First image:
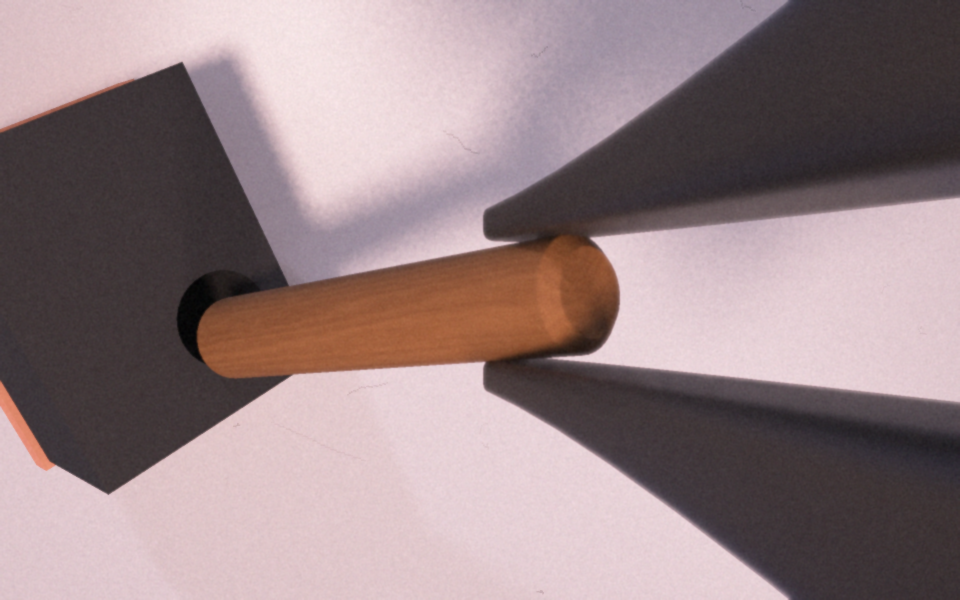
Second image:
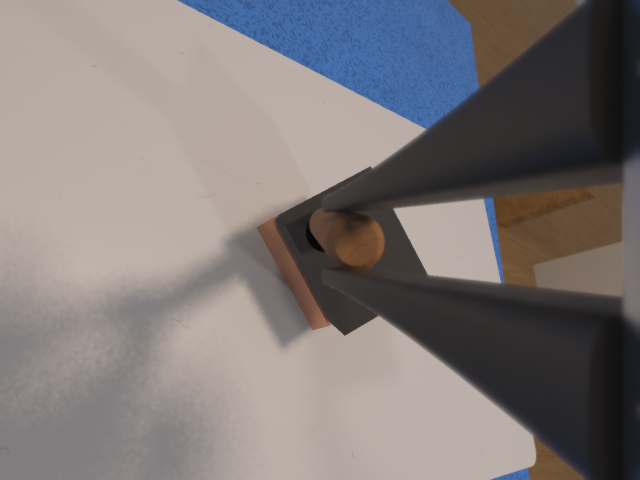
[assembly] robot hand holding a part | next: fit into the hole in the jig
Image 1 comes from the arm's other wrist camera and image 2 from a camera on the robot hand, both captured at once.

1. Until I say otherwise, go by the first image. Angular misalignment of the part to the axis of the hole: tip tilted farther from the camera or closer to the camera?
closer

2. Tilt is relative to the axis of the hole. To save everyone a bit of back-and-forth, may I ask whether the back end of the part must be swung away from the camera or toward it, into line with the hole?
Toward

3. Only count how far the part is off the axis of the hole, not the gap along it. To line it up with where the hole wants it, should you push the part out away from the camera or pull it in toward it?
Pull in

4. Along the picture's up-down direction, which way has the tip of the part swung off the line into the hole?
Downward
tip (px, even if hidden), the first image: [229, 338]
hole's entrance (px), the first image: [224, 318]
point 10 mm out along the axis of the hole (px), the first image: [246, 320]
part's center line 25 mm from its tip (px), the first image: [299, 329]
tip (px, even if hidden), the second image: [325, 223]
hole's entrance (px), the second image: [325, 232]
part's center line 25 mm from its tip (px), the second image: [331, 227]
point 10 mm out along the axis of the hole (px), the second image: [329, 231]
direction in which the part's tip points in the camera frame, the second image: [-0.08, -0.09, 0.99]
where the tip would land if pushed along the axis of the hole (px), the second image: [325, 224]
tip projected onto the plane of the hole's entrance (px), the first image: [225, 337]

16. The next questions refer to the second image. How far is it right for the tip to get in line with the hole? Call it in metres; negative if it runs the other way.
0.000
